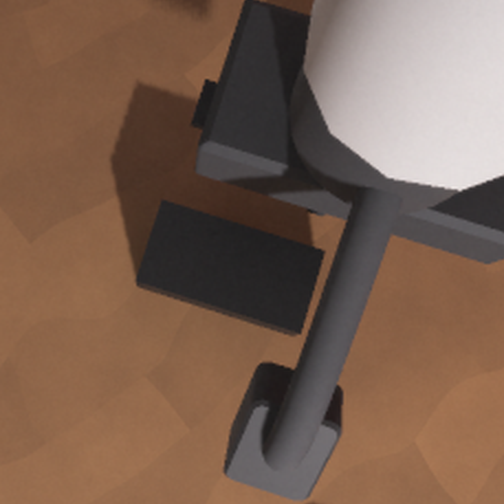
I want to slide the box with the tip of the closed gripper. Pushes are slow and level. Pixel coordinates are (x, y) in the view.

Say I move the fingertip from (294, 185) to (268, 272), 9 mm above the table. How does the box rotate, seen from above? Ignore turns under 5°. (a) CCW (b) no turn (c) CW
c
